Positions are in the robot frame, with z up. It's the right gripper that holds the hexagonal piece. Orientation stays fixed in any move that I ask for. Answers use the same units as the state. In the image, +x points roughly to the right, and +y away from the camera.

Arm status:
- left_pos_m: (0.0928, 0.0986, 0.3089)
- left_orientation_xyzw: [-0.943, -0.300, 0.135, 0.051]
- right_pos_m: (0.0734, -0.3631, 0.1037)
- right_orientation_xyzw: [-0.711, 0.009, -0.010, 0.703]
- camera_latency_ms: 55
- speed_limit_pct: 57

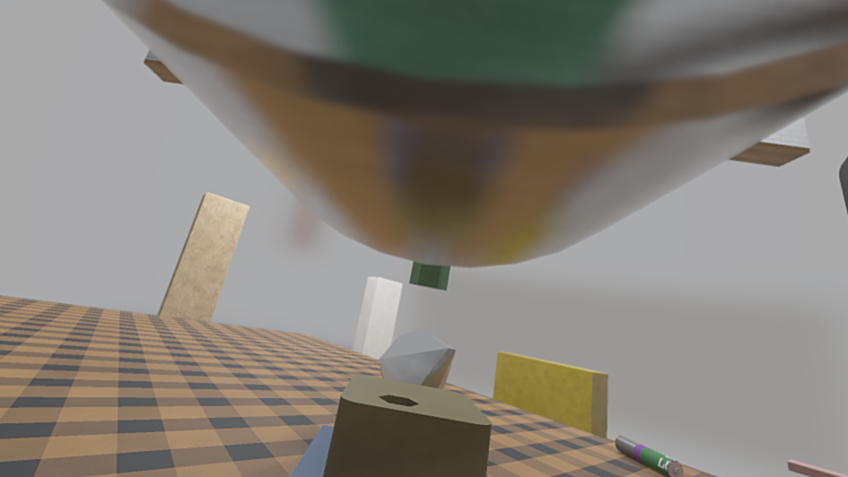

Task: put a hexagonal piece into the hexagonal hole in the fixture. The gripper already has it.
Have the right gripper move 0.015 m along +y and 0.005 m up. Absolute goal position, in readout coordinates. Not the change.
(0.0734, -0.3481, 0.1087)

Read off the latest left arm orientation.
[-0.943, -0.300, 0.135, 0.051]
